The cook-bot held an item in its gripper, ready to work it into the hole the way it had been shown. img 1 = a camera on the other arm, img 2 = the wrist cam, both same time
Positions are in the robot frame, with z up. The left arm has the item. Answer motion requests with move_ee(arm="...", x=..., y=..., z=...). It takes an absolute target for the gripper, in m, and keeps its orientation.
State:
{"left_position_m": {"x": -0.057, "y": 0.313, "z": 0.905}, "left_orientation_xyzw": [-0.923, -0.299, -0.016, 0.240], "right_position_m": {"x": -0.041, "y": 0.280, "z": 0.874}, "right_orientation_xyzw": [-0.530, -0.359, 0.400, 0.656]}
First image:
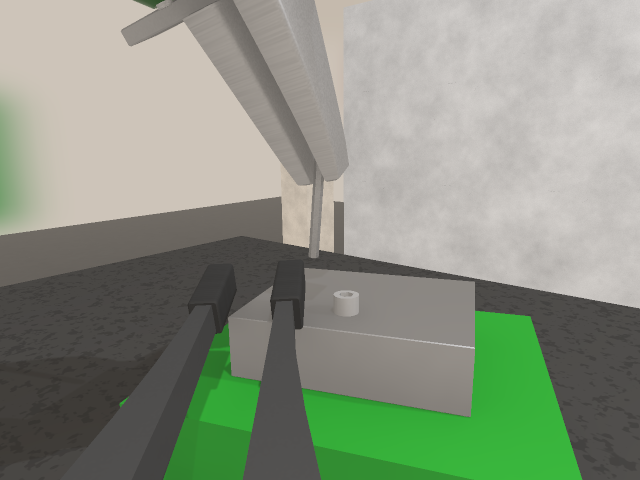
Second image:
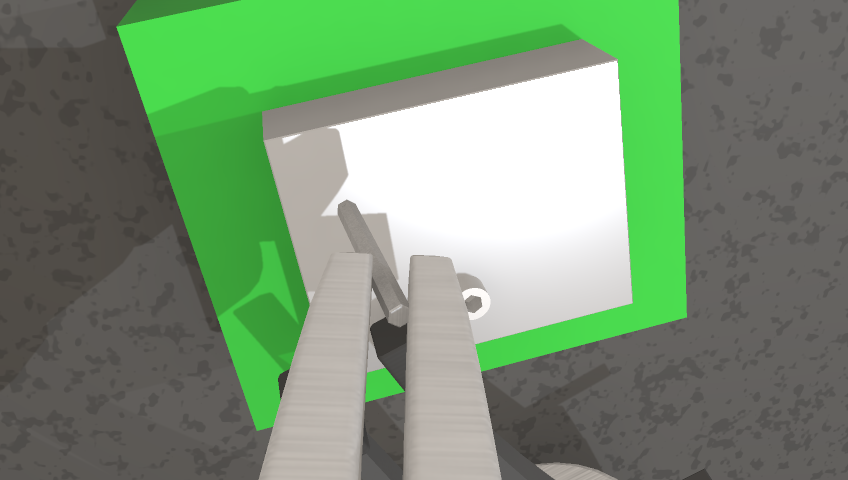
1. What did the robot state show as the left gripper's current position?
{"x": -0.057, "y": 0.313, "z": 0.905}
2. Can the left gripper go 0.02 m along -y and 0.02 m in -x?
move_ee(arm="left", x=-0.077, y=0.293, z=0.905)
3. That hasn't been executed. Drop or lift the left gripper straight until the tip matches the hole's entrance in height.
move_ee(arm="left", x=-0.057, y=0.313, z=0.902)
